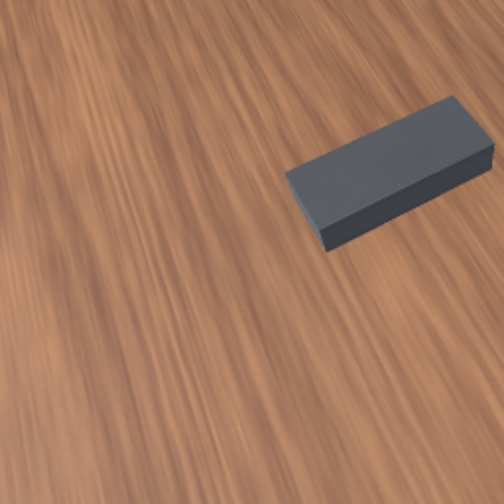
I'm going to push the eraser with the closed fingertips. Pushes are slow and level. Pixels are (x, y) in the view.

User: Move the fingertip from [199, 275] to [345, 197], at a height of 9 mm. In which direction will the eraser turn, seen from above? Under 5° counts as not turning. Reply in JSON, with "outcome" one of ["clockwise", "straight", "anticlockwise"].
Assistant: {"outcome": "straight"}
